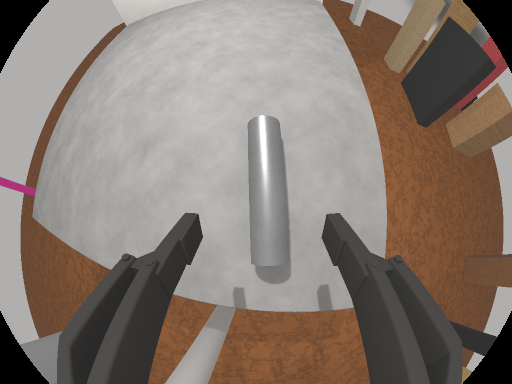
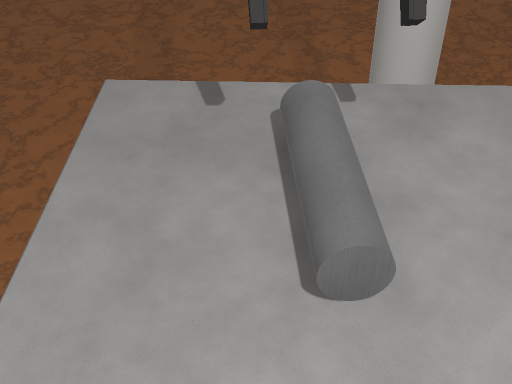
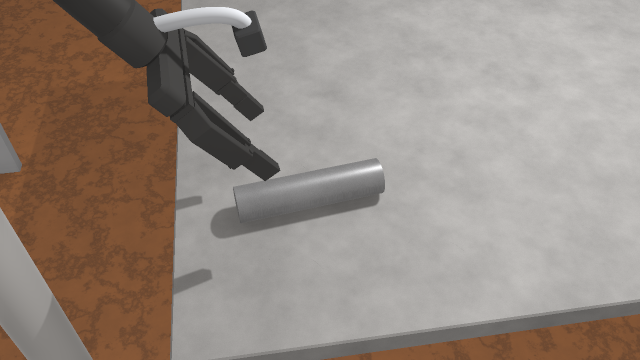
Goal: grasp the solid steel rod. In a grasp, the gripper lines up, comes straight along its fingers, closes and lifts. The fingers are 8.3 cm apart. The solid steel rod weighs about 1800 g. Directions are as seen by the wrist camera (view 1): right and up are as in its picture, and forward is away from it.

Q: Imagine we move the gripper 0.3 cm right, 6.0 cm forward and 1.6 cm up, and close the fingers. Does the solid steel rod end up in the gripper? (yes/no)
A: no

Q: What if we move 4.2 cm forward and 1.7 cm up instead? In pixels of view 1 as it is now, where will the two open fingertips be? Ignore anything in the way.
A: [214, 198] and [306, 198]

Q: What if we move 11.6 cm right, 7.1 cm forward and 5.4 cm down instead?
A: [323, 257] and [379, 250]

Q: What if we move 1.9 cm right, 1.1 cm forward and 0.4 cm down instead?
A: [231, 229] and [340, 227]

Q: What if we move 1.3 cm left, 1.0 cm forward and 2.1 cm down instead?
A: [190, 249] and [300, 252]

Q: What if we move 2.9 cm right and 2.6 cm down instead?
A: [243, 263] and [355, 257]

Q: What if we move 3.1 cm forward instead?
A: [212, 218] and [310, 219]

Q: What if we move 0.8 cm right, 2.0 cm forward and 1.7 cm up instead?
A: [218, 199] and [324, 199]

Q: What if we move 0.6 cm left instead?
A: [192, 225] and [315, 226]
